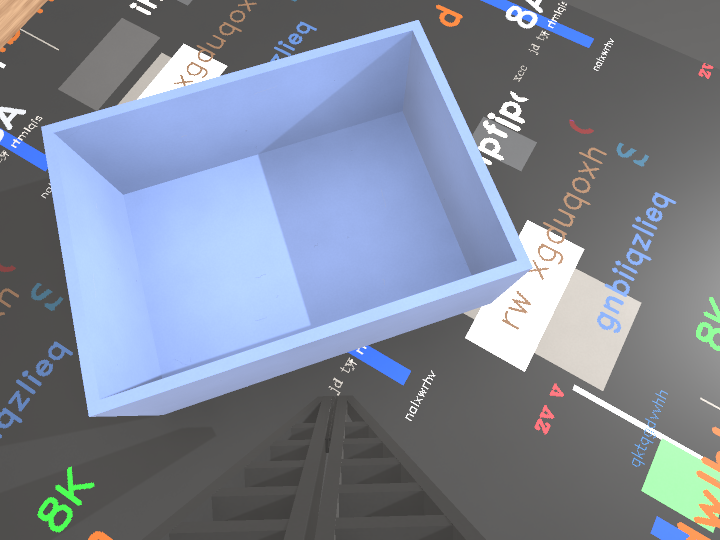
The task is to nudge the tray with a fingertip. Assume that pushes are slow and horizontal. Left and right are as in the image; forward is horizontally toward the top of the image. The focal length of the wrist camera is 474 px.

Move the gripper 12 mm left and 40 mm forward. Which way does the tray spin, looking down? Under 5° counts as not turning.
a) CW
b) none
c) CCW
b

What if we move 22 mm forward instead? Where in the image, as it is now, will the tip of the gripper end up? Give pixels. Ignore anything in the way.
(336, 335)

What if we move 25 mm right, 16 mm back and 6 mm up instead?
(411, 453)

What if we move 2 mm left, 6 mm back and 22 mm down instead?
(332, 419)
